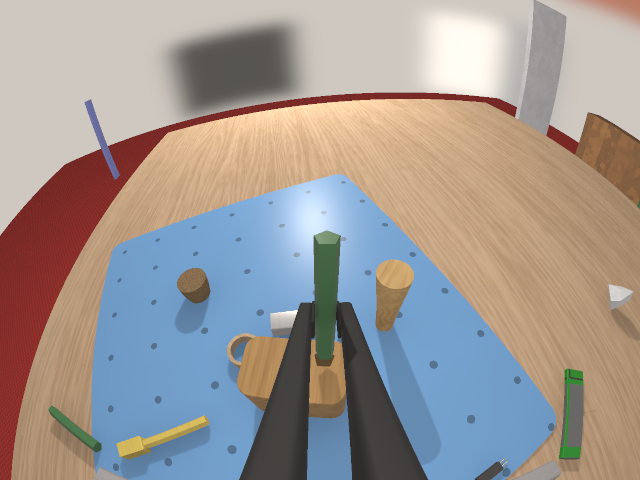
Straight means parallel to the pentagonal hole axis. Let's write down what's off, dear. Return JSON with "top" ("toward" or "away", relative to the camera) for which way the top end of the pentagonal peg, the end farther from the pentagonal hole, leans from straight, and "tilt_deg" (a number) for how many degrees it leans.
{"top": "away", "tilt_deg": 8.2}

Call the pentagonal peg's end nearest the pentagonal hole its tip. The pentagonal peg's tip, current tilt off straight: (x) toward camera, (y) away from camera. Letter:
x

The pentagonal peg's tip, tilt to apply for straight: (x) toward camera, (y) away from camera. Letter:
y

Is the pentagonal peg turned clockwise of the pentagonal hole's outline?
No.

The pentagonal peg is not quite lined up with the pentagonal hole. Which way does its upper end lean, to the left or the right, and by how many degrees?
To the right, 4.8°
